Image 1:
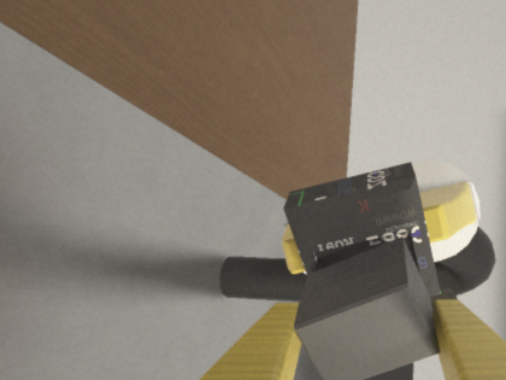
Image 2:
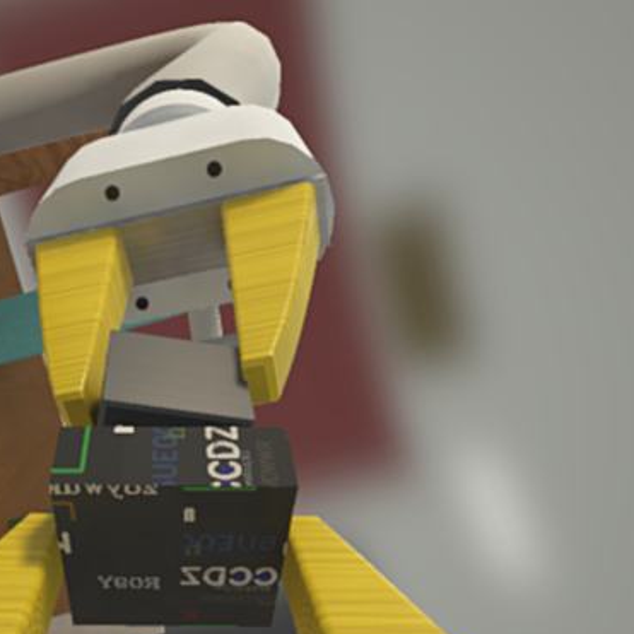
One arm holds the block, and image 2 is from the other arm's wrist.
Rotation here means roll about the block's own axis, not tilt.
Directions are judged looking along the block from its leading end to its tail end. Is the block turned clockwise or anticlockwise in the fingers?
Clockwise
